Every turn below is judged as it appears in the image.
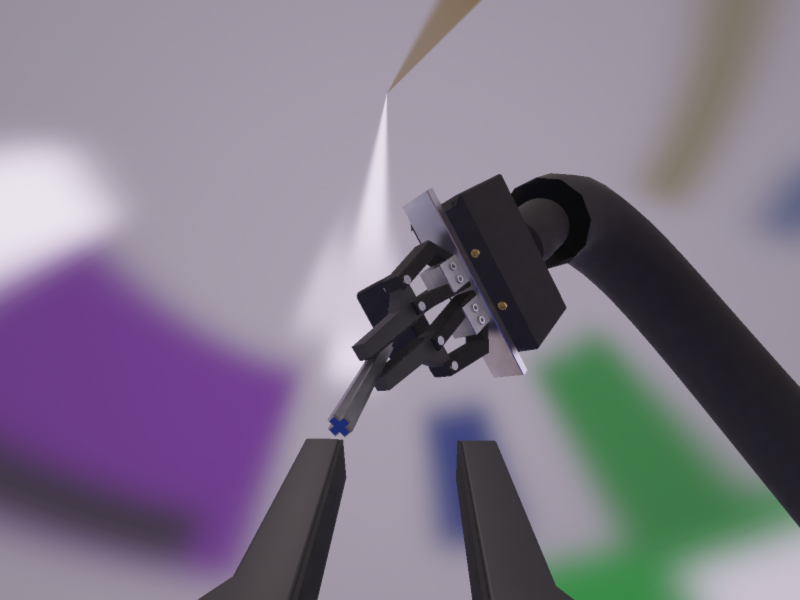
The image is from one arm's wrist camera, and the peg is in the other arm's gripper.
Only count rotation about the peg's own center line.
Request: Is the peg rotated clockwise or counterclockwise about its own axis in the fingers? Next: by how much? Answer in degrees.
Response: counterclockwise, 15°
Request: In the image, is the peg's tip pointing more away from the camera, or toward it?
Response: toward
